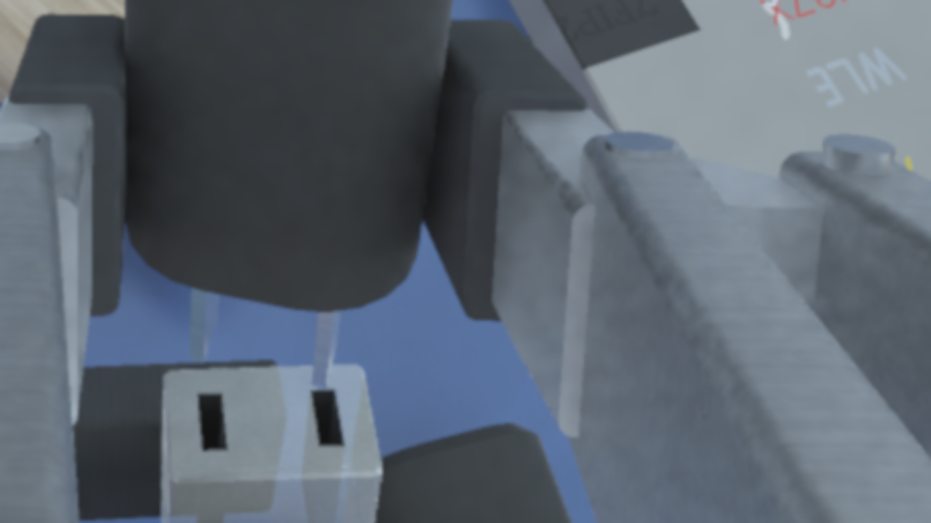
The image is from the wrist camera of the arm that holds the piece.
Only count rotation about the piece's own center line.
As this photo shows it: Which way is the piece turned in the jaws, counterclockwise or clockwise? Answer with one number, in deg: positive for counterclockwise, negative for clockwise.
-15

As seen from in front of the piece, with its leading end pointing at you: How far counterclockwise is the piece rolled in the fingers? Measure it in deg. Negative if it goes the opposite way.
15

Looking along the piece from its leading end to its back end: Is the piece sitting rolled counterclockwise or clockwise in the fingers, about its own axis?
counterclockwise
